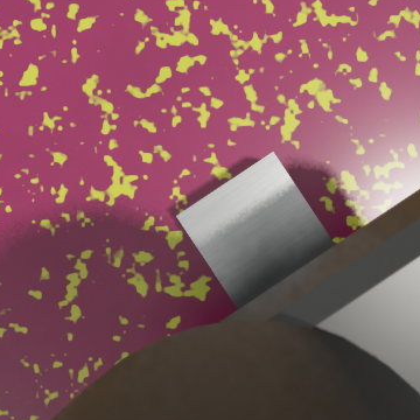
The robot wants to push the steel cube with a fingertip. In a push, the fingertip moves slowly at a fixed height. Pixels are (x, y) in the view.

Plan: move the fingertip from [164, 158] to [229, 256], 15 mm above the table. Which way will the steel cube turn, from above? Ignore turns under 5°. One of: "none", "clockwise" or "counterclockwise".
counterclockwise
